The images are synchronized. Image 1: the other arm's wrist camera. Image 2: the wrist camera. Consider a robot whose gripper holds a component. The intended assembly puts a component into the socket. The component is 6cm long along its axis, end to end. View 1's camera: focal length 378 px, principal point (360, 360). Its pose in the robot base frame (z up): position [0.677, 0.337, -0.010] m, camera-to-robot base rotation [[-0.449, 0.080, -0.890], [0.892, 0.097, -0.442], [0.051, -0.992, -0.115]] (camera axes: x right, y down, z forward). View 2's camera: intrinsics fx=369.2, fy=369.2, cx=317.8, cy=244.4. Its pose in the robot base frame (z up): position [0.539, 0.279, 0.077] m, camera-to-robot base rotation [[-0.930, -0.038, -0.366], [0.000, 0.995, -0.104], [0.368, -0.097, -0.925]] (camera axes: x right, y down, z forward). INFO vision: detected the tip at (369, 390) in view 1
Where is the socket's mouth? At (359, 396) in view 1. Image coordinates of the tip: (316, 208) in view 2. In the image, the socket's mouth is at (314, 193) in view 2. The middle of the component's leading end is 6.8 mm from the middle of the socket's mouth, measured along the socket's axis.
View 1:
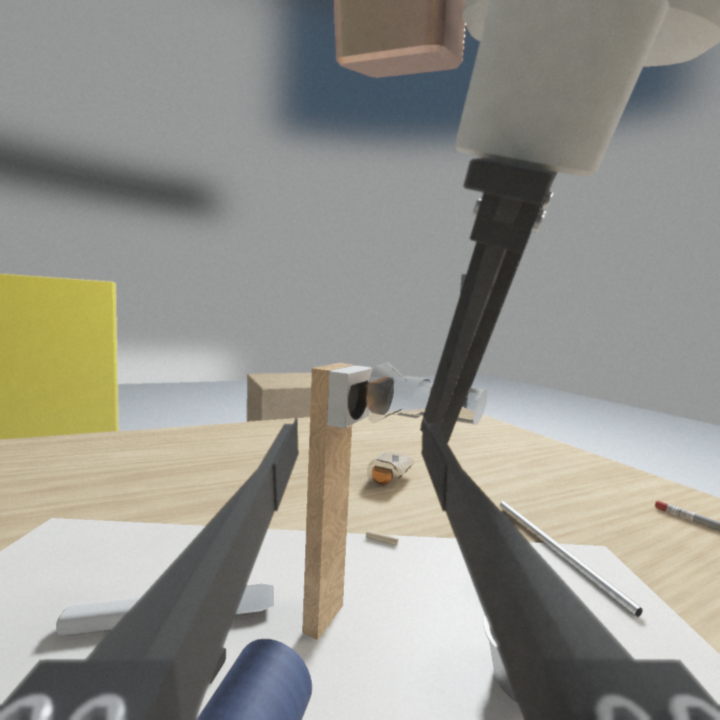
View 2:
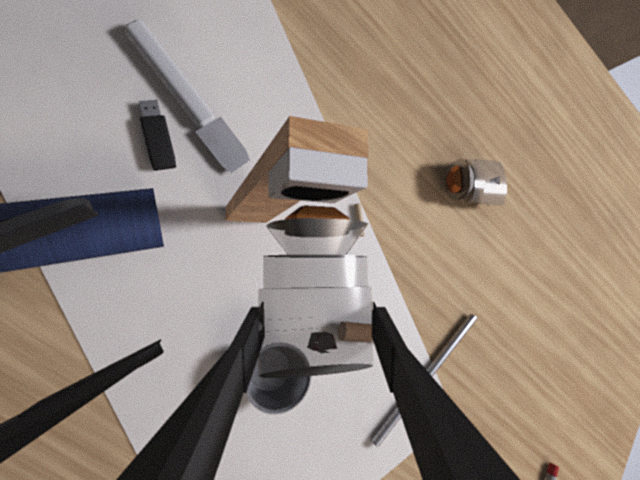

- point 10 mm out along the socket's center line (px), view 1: (375, 399)
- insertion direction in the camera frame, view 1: [-0.89, -0.10, 0.44]
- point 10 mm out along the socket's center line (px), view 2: (314, 218)
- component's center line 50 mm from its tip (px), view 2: (318, 343)
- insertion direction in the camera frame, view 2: [0.00, -0.99, 0.10]
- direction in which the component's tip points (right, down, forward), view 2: [-0.01, -0.99, 0.10]
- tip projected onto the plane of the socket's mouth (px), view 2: (316, 190)
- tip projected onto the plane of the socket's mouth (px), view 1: (358, 388)
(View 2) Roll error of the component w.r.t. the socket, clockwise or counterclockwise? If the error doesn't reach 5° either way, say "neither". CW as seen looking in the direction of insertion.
neither
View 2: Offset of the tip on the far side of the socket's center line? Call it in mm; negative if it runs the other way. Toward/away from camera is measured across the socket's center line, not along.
-4.6
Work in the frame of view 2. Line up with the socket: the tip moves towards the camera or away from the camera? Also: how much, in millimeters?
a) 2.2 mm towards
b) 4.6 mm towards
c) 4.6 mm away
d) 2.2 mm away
c
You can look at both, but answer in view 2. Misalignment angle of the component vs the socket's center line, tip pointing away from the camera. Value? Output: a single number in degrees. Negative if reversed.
0
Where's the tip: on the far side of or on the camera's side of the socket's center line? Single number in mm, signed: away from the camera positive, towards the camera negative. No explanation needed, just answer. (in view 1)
-2.0
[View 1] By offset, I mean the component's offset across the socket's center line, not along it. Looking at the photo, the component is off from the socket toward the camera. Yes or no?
Yes
